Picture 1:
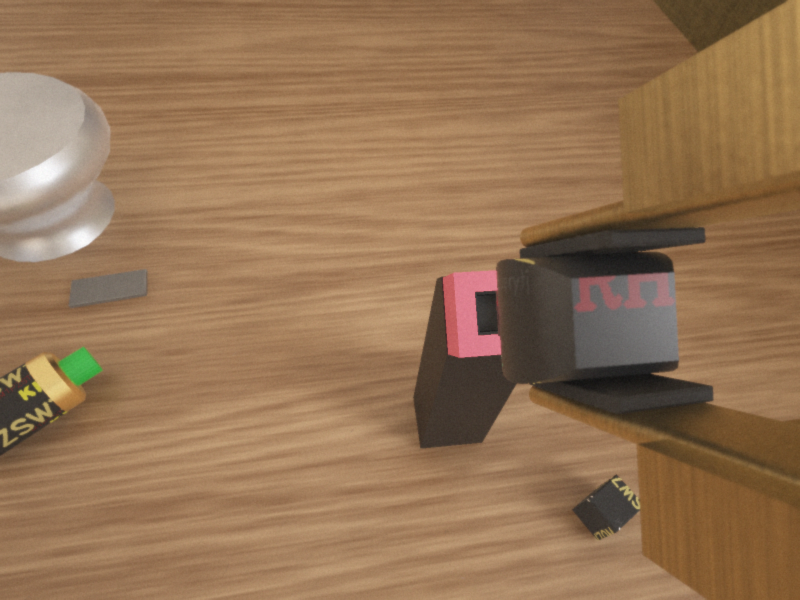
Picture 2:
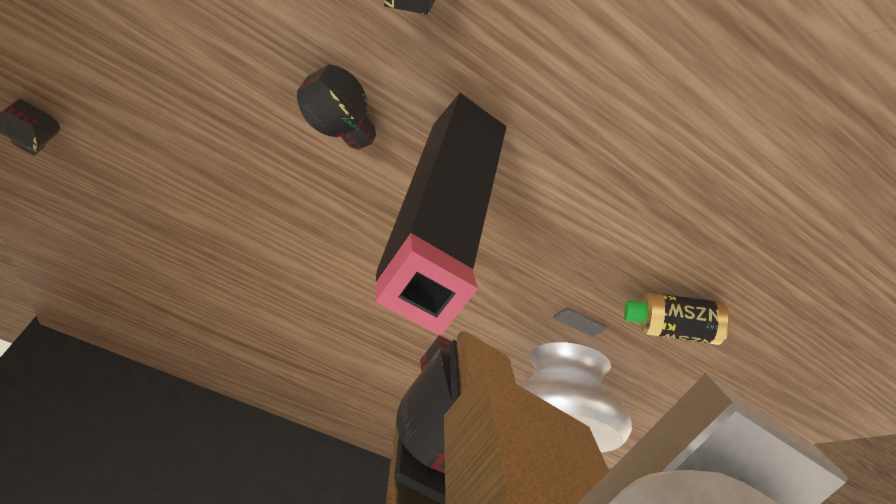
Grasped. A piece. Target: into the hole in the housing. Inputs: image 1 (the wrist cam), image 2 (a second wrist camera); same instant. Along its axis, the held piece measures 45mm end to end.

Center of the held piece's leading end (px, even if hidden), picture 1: x=521, y=310
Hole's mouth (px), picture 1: x=505, y=311
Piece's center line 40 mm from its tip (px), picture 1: x=609, y=318
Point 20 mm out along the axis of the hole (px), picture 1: x=529, y=310
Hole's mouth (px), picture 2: x=427, y=295
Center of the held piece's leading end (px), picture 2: x=446, y=350
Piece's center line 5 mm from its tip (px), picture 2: x=448, y=359
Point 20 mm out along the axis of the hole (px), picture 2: x=430, y=325
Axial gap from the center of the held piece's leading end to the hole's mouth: 29.6 mm
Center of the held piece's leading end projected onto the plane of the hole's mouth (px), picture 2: x=439, y=301
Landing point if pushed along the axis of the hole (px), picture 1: x=487, y=313
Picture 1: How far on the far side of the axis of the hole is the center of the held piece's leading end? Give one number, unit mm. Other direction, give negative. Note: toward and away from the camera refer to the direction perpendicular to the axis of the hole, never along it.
-5.7
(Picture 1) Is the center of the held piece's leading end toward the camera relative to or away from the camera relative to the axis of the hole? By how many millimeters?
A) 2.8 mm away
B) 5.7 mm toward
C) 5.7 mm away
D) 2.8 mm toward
B
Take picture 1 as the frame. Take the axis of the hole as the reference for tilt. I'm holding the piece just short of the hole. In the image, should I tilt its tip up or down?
Down
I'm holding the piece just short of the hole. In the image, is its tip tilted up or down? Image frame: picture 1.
Up
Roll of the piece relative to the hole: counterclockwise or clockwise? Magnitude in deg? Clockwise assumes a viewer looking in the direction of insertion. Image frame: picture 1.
0.0°
